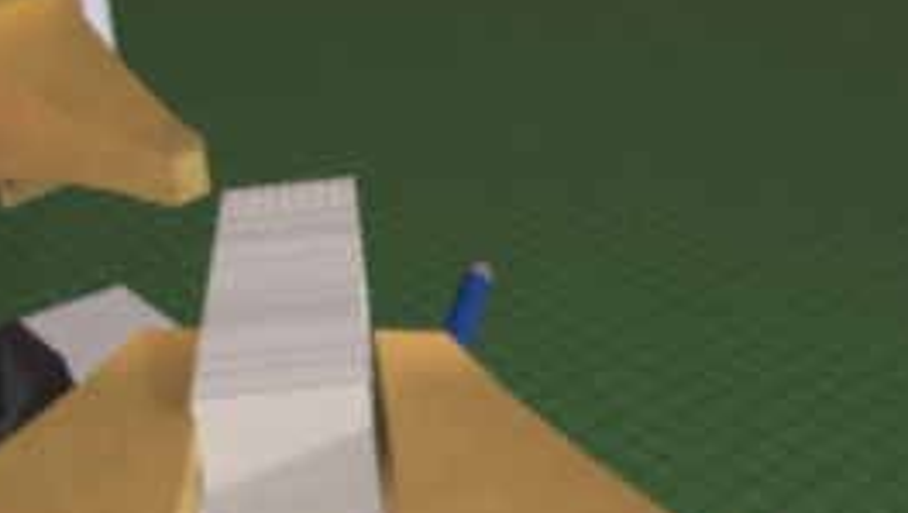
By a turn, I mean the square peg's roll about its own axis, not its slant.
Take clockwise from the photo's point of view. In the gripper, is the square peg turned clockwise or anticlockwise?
anticlockwise
